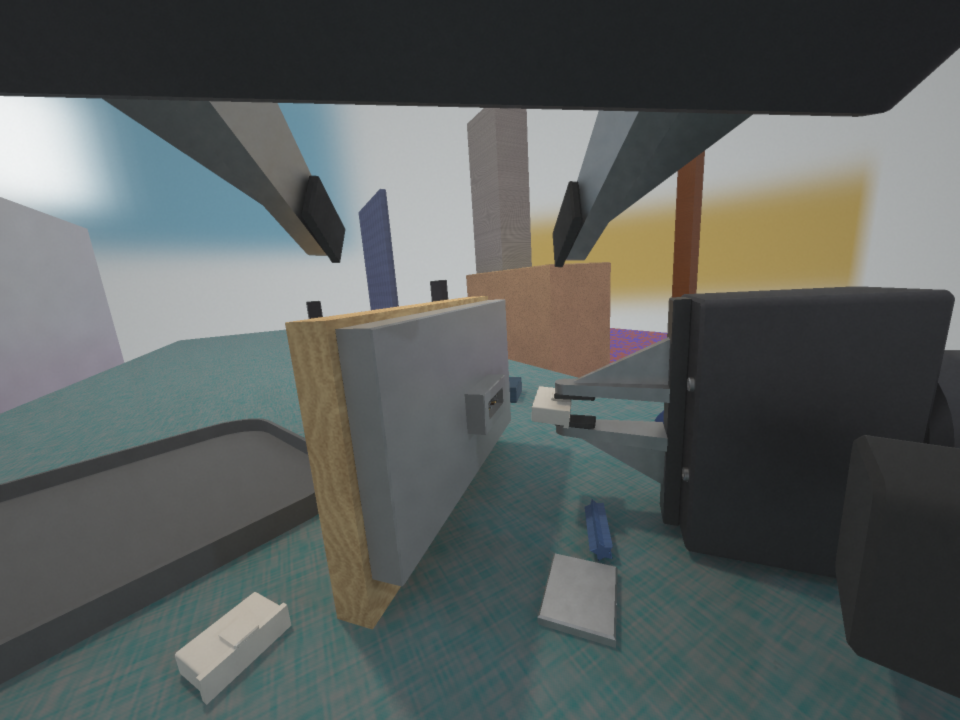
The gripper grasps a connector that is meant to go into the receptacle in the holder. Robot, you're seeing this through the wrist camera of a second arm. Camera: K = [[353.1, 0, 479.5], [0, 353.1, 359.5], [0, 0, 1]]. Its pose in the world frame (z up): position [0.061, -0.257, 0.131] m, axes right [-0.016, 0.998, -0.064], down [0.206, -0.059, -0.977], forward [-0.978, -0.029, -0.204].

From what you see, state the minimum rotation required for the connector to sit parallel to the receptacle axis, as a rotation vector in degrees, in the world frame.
[5, -2, -2]

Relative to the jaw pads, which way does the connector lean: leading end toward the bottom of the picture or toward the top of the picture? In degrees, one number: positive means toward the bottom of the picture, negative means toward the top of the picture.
-5

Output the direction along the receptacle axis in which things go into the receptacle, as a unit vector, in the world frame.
[-0.31, -0.95, 0.00]

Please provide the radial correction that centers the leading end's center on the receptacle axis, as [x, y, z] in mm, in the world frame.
[1.8, -0.6, 0.0]

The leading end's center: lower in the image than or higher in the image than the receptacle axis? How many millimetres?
higher, 0.7 mm

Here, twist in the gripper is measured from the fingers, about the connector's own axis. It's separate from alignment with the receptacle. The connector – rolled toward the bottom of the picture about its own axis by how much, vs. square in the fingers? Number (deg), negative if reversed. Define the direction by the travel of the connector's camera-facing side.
+6

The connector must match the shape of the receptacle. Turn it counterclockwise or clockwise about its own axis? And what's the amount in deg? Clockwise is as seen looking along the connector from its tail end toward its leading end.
clockwise, 6 deg

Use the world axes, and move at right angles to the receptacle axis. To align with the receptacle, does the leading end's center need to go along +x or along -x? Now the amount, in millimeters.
+x, 1.8 mm

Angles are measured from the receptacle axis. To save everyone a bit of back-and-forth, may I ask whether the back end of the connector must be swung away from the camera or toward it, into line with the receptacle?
Toward

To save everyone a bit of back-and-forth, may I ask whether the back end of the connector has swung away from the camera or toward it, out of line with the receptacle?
Away

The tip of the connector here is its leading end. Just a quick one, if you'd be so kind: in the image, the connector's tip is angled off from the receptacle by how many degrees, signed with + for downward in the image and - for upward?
-4°

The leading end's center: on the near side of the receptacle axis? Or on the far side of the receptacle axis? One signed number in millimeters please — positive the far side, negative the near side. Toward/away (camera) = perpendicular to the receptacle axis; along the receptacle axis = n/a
+1.8

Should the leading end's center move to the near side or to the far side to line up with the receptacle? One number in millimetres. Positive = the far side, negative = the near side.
-1.8

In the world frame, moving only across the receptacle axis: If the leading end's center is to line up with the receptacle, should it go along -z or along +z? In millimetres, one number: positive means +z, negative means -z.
0.0

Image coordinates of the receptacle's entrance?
(496, 402)

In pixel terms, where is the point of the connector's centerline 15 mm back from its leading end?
(568, 406)

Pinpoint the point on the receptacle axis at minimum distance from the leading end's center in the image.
(534, 404)

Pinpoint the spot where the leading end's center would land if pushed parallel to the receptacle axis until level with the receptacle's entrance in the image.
(497, 401)

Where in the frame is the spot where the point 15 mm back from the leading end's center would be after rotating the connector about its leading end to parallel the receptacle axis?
(568, 404)

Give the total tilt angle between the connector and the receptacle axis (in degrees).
6 deg
